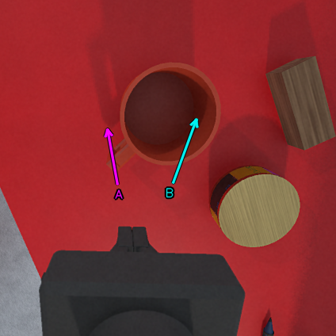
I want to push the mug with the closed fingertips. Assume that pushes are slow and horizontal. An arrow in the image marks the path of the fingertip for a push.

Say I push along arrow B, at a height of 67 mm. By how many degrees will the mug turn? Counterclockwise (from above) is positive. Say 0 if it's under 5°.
36
